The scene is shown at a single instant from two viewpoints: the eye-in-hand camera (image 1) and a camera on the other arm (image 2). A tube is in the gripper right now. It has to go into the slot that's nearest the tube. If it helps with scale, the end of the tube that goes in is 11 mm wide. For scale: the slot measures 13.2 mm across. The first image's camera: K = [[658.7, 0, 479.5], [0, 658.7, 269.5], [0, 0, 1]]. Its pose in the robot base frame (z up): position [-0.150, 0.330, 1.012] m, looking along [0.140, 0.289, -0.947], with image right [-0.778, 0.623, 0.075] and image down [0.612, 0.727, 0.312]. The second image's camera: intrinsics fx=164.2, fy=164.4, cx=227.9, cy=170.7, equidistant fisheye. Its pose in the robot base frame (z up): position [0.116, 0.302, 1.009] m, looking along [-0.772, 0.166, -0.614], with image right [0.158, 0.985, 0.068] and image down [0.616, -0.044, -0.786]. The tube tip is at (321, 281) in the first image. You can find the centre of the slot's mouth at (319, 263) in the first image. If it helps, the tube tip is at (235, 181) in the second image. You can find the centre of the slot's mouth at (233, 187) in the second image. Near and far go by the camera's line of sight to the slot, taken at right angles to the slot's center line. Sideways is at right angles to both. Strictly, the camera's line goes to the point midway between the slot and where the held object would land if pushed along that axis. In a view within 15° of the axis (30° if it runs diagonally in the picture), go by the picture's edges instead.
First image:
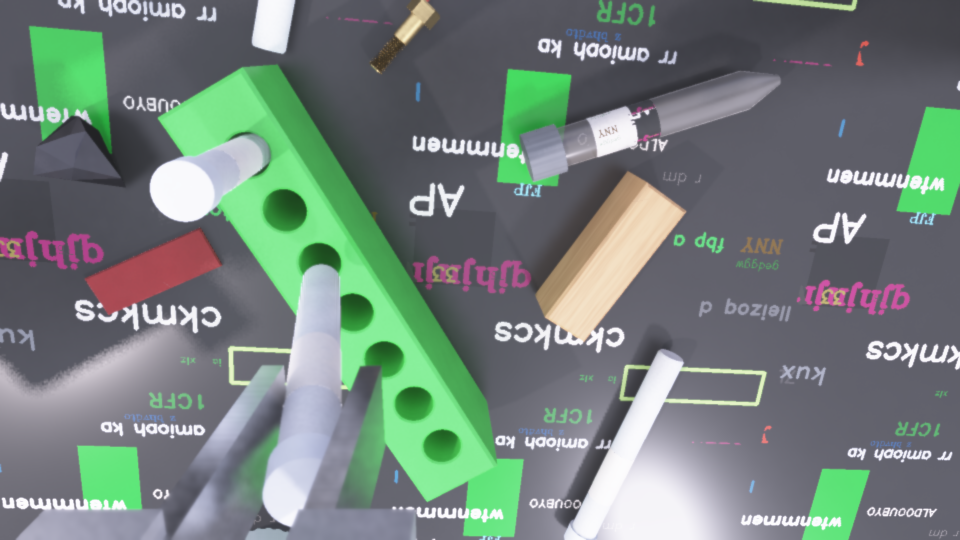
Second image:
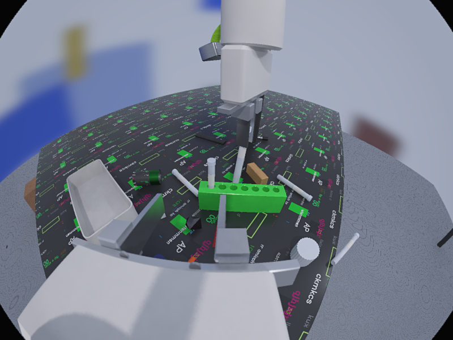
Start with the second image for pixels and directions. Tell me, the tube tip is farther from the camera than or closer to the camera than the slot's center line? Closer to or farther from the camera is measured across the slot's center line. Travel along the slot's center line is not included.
farther

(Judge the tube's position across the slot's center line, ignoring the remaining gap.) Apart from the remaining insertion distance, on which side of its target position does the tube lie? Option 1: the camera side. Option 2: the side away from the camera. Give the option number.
2

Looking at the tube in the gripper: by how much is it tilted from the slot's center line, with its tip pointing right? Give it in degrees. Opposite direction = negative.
-4

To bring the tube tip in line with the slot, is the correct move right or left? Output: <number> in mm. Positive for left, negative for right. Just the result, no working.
2.3

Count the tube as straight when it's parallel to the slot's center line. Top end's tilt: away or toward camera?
away
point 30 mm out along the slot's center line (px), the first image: (302, 297)
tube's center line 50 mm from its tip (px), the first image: (316, 358)
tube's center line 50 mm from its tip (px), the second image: (241, 155)
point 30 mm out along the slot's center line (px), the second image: (235, 173)
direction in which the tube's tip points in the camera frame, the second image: [-0.15, 0.83, 0.53]
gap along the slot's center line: 12.4 mm
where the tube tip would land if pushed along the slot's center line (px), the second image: (234, 187)
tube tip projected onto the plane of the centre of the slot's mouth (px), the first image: (327, 268)

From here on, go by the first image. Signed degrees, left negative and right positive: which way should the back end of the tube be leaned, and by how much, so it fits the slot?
-7°

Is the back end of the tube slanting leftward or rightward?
It slants rightward.
